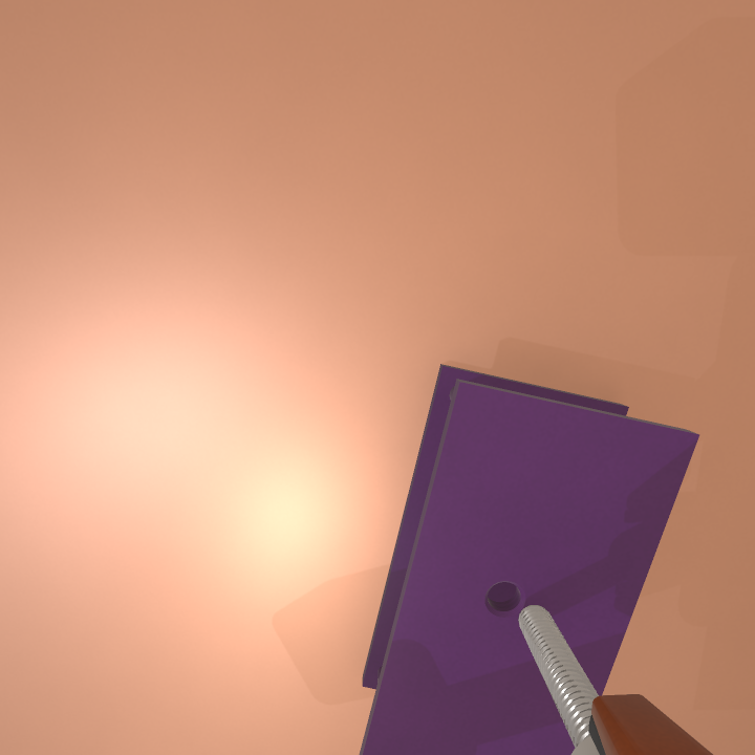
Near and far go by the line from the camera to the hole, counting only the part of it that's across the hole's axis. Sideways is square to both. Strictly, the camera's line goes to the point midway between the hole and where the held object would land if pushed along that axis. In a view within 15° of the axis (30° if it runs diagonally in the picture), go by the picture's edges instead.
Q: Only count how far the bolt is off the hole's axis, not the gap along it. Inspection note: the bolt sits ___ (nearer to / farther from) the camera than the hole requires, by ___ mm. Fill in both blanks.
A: Farther from, 3.9 mm

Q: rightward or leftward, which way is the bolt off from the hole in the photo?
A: rightward

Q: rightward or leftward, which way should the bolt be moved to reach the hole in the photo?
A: leftward

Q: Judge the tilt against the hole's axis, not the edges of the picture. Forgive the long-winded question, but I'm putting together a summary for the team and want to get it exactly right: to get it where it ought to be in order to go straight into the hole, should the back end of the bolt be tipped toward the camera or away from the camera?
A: Away

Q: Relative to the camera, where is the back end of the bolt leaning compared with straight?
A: Toward the camera
